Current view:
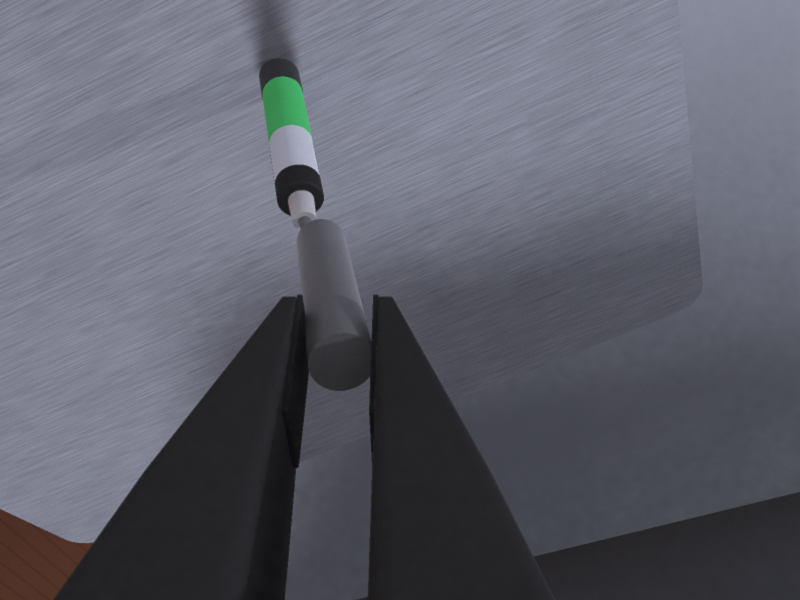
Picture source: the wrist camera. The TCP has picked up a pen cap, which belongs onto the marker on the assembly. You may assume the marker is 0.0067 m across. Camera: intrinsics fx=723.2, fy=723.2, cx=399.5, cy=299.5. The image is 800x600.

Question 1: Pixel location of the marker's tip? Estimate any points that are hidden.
(307, 235)
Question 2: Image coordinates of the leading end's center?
(321, 241)
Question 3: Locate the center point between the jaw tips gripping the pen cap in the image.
(340, 325)
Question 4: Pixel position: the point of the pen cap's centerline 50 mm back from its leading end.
(338, 343)
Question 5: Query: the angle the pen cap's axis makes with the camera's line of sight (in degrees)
22°
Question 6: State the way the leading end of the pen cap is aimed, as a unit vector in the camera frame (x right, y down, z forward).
[-0.16, -0.45, 0.88]
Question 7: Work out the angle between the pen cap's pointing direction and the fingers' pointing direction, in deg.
22°
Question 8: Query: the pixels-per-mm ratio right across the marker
4.1
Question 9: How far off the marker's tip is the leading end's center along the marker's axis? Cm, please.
0.29 cm
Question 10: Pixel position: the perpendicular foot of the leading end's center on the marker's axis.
(308, 243)
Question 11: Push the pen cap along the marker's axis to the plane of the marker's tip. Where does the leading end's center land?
(319, 233)
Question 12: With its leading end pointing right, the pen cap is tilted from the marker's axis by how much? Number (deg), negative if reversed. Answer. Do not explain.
1
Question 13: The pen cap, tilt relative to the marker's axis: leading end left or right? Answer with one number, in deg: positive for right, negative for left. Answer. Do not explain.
1
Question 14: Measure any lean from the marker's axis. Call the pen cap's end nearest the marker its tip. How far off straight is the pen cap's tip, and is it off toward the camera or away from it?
20°, away from the camera
